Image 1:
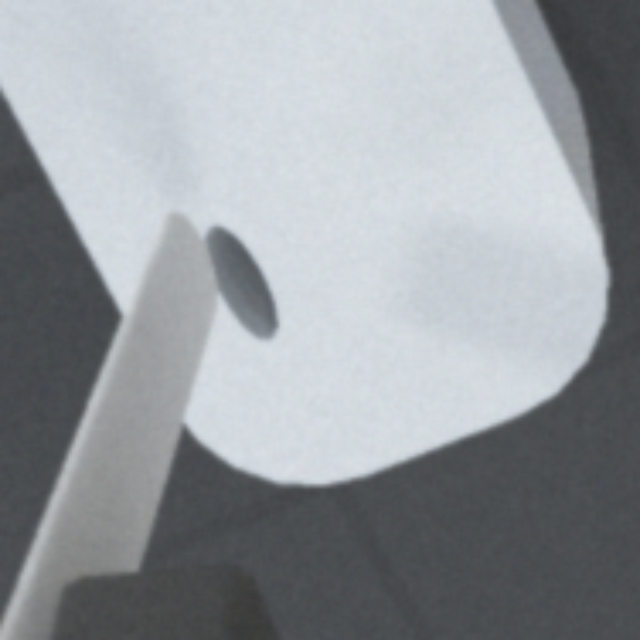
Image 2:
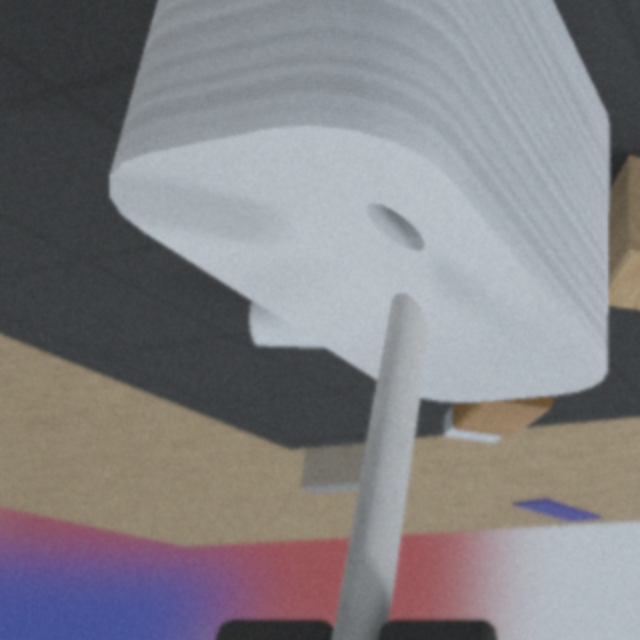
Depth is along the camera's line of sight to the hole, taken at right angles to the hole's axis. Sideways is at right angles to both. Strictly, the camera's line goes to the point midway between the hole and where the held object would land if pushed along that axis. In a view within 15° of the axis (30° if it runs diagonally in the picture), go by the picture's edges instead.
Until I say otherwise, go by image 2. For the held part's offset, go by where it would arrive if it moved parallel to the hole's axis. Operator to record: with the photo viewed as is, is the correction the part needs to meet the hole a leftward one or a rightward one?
Leftward
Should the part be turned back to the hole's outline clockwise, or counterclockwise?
counterclockwise
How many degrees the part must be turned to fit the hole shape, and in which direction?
17° counterclockwise
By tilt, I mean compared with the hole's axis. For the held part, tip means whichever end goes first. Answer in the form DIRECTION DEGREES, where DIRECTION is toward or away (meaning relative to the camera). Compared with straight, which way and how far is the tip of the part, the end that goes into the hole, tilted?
away 14
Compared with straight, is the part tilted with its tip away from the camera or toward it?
It's tilted with its tip away from the camera.
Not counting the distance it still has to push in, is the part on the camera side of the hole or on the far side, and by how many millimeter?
On the far side, 4 mm.
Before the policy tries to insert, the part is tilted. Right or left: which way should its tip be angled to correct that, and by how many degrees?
Left, 2 degrees
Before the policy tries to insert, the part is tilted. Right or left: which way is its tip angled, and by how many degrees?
Right, 2 degrees
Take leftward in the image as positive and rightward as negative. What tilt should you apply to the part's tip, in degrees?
2°
